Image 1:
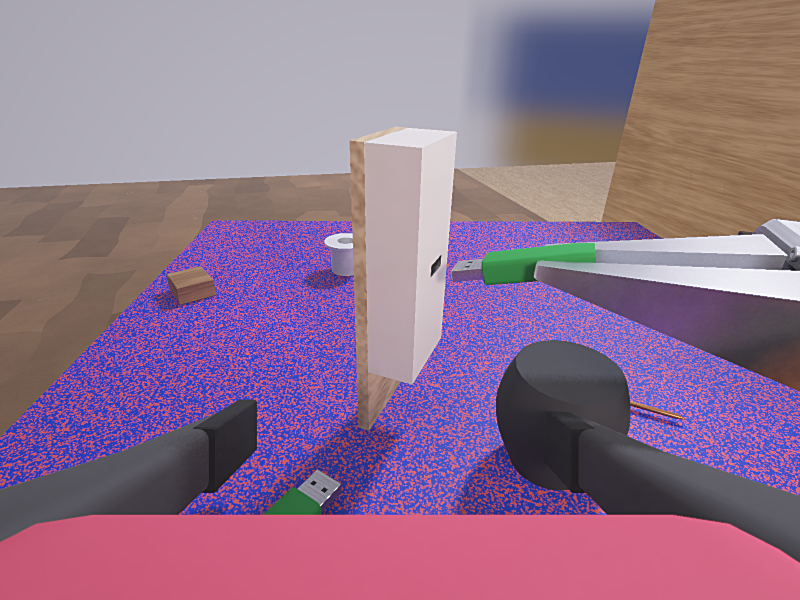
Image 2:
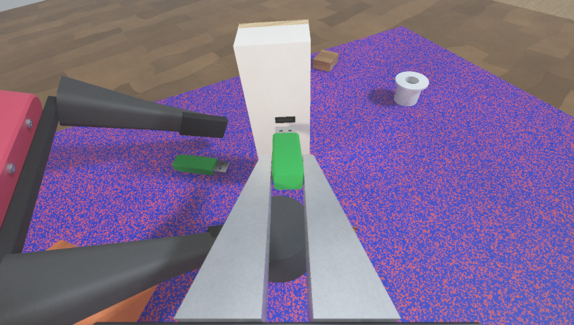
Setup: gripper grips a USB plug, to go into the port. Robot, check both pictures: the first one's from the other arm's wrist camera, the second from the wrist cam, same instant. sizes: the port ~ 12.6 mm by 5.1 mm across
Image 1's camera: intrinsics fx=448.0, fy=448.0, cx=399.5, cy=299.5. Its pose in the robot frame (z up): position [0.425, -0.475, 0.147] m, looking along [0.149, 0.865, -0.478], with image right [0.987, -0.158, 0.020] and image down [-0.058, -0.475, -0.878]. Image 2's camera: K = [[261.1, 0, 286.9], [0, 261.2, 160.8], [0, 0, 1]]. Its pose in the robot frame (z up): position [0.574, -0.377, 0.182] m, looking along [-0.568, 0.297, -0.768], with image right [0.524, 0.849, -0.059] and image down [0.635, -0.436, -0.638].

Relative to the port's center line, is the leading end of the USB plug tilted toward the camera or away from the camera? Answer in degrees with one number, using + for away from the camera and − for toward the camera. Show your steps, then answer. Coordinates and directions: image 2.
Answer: If it were straight, the USB plug would be seen about 43° from end-on
It's seen about 28° from end-on
Its tail end leans 43 - 28 = 15° toward the camera, so its leading end points away from the camera
So: +15
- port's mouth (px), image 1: (436, 265)
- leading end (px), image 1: (455, 271)
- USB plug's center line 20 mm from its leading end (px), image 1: (507, 266)
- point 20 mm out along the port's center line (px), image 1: (486, 275)
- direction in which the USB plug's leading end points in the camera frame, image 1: [-0.91, 0.06, 0.40]
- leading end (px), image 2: (285, 129)
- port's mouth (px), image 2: (285, 119)
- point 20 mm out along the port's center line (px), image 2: (285, 143)
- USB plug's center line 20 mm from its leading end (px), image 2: (286, 147)
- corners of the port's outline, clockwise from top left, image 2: (274, 117), (295, 116), (295, 122), (275, 123)
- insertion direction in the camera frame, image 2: [0.00, -0.77, 0.64]
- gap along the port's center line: 7.9 mm
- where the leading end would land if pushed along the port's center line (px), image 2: (285, 120)
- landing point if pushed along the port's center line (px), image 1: (435, 267)
